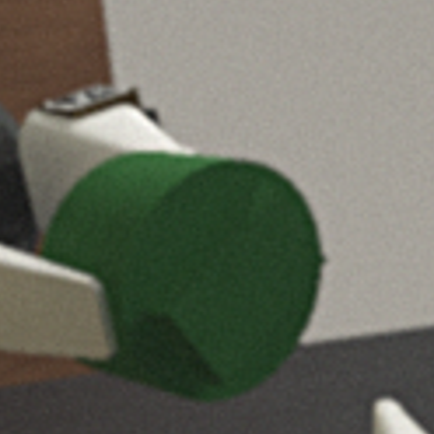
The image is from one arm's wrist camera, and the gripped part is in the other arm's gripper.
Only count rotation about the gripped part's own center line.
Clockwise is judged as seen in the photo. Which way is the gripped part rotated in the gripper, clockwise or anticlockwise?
anticlockwise
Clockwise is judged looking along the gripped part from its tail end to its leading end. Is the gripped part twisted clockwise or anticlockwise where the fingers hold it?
clockwise
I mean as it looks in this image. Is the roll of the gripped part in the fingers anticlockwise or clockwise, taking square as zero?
anticlockwise
